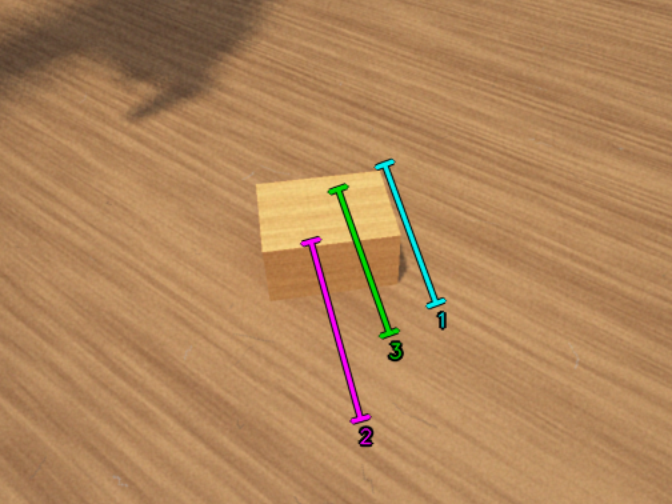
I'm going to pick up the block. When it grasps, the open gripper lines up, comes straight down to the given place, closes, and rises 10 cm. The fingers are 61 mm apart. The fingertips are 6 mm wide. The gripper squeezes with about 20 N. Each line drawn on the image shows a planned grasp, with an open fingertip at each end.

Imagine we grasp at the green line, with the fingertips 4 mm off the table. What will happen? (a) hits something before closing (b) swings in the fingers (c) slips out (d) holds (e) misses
d
